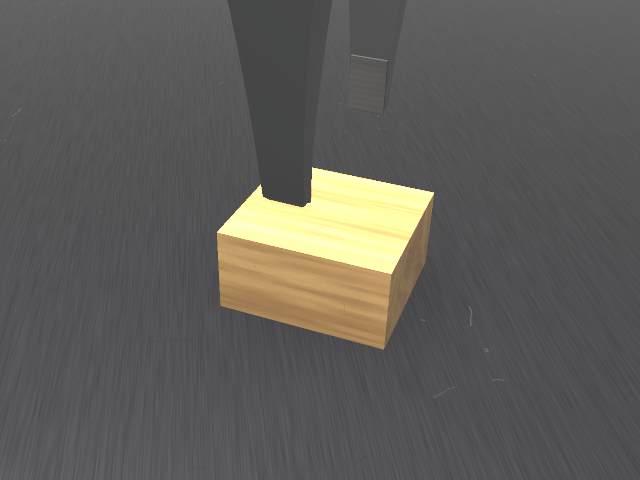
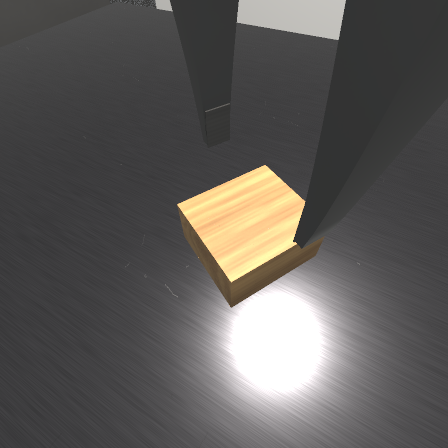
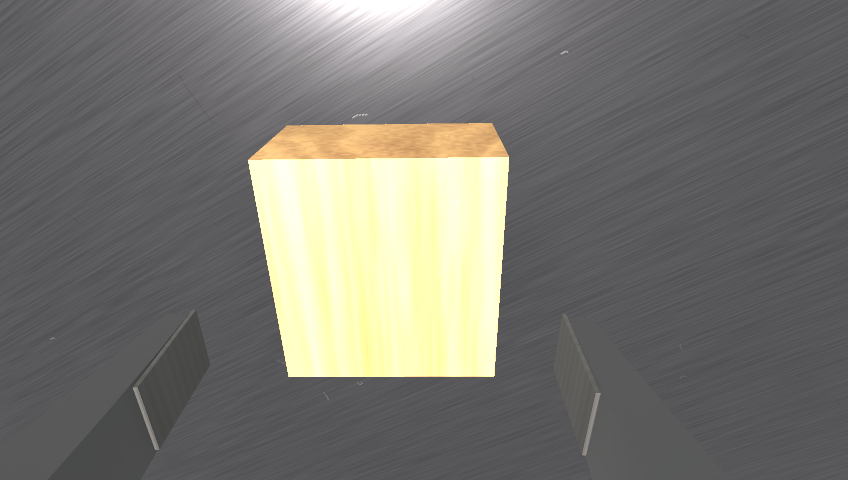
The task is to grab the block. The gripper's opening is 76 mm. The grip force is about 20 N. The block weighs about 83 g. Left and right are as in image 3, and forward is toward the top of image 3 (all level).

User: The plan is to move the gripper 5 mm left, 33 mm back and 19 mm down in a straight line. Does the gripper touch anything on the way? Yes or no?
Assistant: No
